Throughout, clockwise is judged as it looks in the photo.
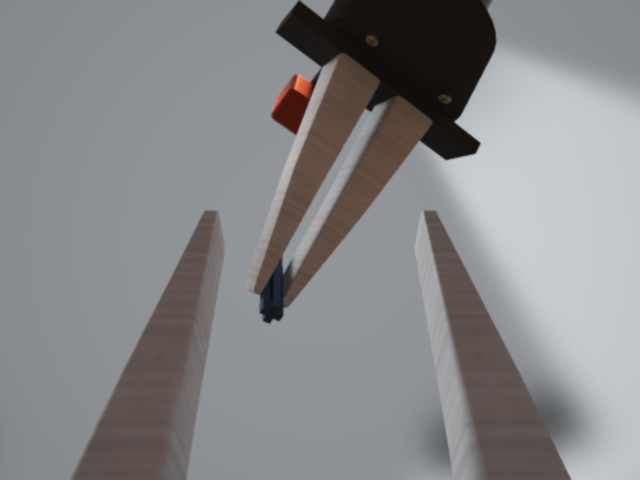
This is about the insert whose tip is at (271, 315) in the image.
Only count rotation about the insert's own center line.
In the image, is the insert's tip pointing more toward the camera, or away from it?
Toward
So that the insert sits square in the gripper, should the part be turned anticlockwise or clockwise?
Clockwise
